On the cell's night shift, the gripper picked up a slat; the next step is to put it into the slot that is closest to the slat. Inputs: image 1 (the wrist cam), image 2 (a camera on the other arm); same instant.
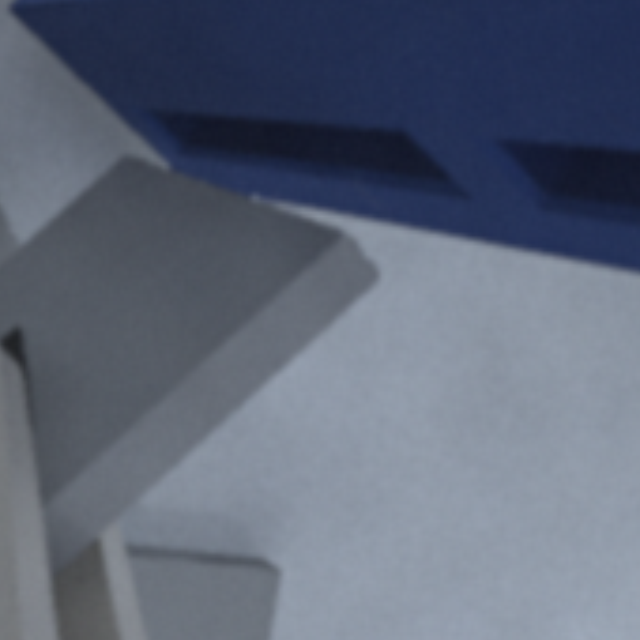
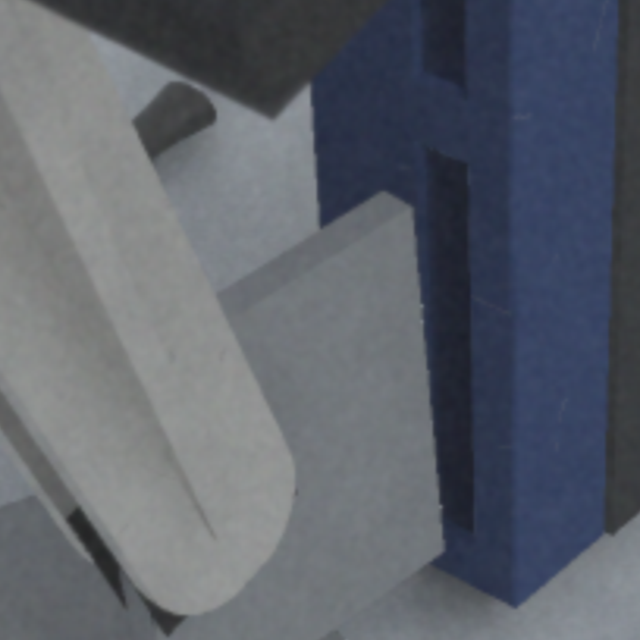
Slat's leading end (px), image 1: (232, 203)
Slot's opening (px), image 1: (269, 145)
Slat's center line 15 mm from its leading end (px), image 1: (84, 335)
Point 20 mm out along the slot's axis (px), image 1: (101, 347)
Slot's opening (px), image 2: (446, 354)
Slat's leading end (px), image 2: (417, 380)
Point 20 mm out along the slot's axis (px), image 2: (313, 454)
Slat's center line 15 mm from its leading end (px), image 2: (302, 456)
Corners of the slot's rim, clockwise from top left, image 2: (420, 149), (463, 167), (470, 537), (432, 518)
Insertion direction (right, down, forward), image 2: [0.64, -0.55, 0.53]
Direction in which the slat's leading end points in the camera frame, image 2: [0.73, -0.54, 0.42]
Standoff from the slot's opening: 5.3 mm
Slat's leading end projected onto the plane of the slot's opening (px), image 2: (451, 354)
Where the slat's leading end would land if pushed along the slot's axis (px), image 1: (276, 150)

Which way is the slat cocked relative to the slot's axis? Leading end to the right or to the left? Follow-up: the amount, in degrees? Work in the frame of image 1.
Right, 8 degrees

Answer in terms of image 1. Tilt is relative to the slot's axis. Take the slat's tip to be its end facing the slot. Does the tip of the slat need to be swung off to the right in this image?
No.

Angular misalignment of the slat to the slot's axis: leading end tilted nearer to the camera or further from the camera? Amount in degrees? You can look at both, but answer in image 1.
Nearer, 1 degree
